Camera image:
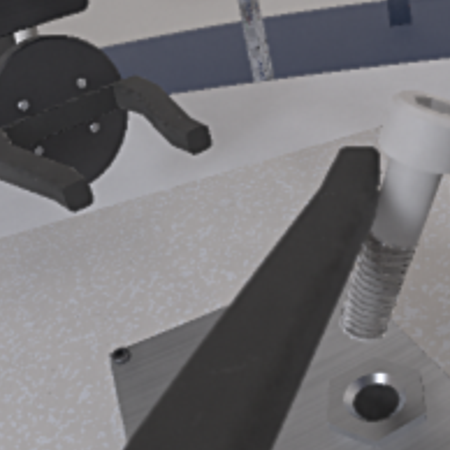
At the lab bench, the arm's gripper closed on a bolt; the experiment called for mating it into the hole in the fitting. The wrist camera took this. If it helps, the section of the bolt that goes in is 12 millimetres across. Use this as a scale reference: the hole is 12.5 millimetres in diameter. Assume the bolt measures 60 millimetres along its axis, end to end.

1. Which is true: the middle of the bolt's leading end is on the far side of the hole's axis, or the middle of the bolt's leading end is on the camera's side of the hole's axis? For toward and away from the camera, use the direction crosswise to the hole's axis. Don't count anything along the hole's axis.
Far side
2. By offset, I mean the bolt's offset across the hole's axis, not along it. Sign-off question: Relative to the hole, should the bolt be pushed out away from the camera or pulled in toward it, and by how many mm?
In toward the camera, 7.8 mm
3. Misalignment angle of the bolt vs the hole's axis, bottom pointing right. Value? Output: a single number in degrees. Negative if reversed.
-25
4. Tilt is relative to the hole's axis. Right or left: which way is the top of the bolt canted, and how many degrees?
Right, 25 degrees
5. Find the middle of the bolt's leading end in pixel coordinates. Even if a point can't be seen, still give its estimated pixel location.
[362, 326]
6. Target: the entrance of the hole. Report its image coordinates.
[374, 396]
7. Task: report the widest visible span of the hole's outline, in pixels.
48
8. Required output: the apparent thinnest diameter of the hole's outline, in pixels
36
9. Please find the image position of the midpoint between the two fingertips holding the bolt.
[416, 164]
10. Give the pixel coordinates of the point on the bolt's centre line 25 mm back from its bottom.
[389, 246]
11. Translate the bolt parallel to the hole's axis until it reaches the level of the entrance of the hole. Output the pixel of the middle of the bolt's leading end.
[374, 373]
